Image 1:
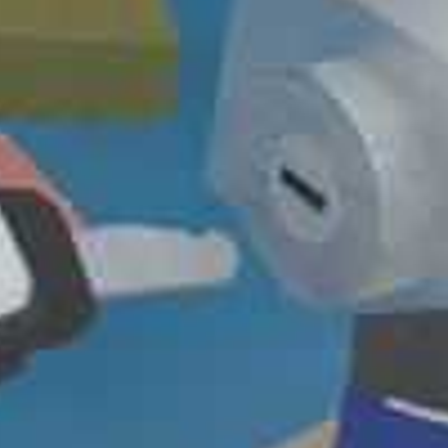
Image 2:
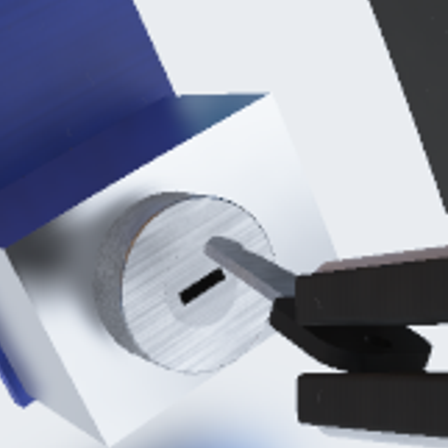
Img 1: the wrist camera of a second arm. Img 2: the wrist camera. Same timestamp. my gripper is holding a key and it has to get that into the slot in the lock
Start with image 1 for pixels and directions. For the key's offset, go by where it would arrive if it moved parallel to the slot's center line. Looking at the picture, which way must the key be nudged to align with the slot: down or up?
Up
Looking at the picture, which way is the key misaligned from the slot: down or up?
Down
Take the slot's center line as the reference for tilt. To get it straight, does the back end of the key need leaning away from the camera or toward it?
Away from the camera
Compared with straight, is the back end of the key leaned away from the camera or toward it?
Toward the camera
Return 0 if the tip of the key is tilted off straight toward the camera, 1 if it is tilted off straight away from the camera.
1
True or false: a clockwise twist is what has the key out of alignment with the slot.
True
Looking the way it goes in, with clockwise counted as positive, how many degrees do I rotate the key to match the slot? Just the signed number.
-32.6
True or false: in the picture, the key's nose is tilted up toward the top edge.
False
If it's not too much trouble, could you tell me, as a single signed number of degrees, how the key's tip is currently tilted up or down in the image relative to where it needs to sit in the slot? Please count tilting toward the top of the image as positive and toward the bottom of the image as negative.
-7.4°
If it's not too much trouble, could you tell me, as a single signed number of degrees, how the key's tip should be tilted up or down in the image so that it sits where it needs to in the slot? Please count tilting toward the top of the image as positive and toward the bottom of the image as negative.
+7.4°
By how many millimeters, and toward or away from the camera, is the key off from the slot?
7 mm away from the camera.
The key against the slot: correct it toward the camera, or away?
toward the camera
